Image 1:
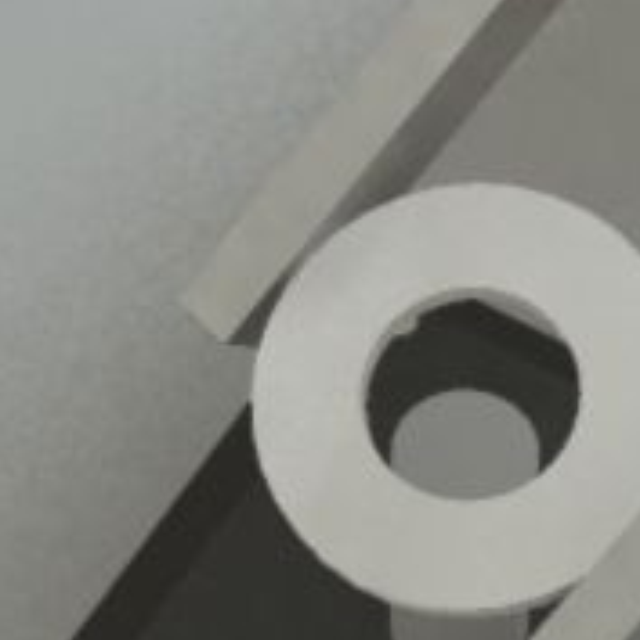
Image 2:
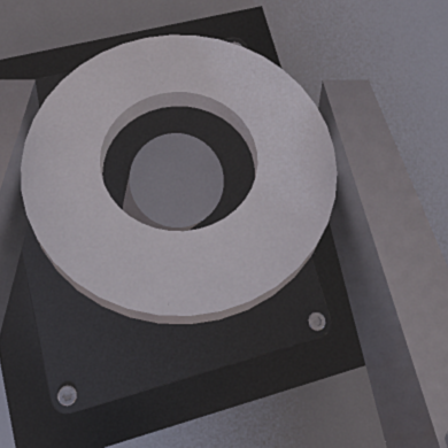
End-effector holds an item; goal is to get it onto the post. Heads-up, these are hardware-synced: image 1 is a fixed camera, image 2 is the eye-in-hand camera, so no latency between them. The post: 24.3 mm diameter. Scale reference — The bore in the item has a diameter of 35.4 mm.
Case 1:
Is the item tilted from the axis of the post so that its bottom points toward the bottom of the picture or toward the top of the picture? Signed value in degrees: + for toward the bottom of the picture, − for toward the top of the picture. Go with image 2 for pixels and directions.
18
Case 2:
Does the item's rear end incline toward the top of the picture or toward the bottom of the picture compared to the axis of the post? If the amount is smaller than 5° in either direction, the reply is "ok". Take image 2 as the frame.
up
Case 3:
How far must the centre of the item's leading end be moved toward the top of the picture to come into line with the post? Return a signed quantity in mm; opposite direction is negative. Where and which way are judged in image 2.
0
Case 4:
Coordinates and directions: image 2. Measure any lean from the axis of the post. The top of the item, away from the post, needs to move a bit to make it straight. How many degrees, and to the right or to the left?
6° to the right
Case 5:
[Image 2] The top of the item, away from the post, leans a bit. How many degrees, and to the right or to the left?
6° to the left
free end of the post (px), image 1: [465, 452]
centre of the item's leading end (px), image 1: [474, 403]
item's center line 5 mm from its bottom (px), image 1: [471, 395]
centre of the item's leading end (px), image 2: [178, 169]
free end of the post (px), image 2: [176, 179]
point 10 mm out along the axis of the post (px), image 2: [181, 172]
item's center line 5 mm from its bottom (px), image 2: [178, 159]
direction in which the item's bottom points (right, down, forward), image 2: [0.00, 0.56, 0.83]
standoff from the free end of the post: 16 mm
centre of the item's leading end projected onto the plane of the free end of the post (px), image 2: [171, 181]
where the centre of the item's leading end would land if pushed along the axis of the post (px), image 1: [472, 455]
